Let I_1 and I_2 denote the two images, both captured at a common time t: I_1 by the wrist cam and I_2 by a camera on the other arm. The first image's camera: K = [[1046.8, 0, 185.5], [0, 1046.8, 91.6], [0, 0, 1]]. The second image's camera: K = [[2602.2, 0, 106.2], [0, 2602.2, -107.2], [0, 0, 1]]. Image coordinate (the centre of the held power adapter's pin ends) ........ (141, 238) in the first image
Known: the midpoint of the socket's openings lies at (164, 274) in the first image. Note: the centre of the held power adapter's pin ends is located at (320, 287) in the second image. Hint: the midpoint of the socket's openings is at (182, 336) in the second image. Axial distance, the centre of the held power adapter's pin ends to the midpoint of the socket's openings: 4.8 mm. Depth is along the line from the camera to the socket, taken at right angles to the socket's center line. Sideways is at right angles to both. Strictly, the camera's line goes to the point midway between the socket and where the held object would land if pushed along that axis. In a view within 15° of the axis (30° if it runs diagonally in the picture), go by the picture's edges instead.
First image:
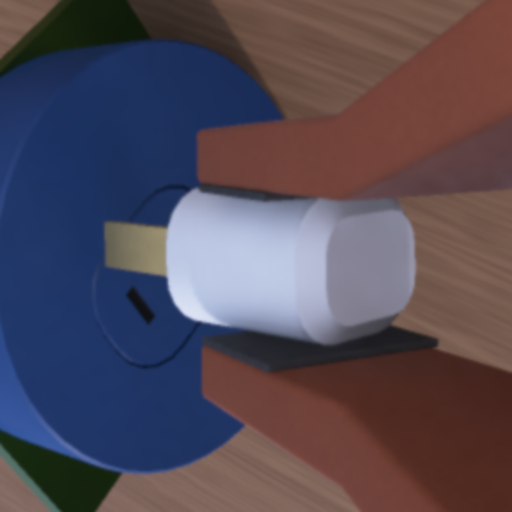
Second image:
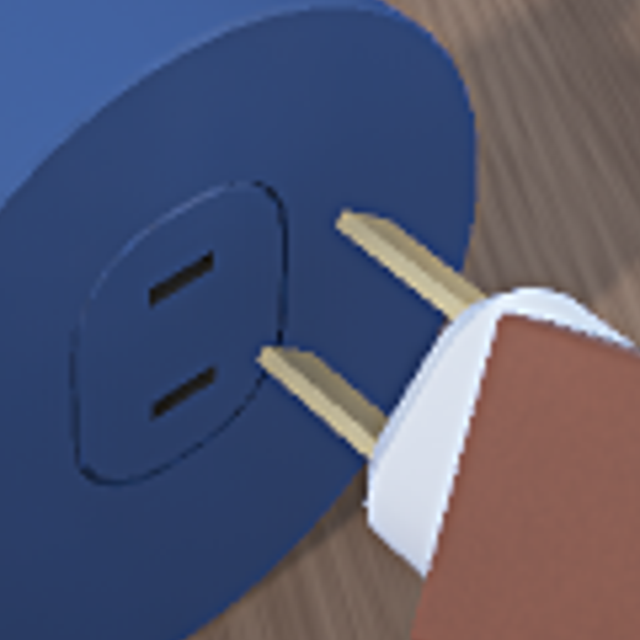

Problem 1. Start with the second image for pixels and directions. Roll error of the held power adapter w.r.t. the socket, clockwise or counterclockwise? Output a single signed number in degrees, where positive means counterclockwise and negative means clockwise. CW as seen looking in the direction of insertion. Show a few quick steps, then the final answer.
Across its tip, its midline runs from (277, 362) to (364, 213)
Matched to the socket, that would run from (319, 350) to (322, 222)
So it's rolled about 39° clockwise
Answer: -39
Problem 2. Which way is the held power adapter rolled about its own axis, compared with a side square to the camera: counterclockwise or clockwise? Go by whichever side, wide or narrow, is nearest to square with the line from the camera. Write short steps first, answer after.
Across its tip, its midline runs from (277, 362) to (364, 213)
Square to the camera, that would run from (265, 356) to (376, 219)
So it's rolled about 16° counterclockwise
Answer: Counterclockwise
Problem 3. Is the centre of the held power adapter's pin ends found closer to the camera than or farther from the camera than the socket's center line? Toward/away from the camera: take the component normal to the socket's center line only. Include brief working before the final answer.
The second image: tip at (320, 287), socket at (182, 336)
The first image: tip at (141, 238), socket at (164, 274)
Let g be the gap along the axis, d the offset away from the second image's camera, and s the offset downward in the second image
s ≈ -10.0 mm
In the second image it looks 6.1 mm out along the axis: 0.84 g + 0.54 d + 0.02 s = 6.1
In the first image it looks -4.7 mm across the axis (down is positive): -1.0 d + 0.07 s = -4.7
Solving: g = 4.9 mm, d = 4.0 mm
Answer: Farther
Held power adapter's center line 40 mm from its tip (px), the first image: (363, 265)
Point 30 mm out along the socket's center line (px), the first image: (312, 293)
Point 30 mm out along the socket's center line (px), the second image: (450, 562)
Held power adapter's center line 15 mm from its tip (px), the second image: (450, 395)
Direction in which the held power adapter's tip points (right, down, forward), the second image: [-0.61, -0.45, 0.66]
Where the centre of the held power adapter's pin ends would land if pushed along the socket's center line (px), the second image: (280, 256)
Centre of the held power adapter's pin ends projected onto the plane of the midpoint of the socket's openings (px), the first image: (120, 236)
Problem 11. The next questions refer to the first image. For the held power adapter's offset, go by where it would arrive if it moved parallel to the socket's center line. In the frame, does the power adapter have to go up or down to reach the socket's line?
It has to go down in the frame.
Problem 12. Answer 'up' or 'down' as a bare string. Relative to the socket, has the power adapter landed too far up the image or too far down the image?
up
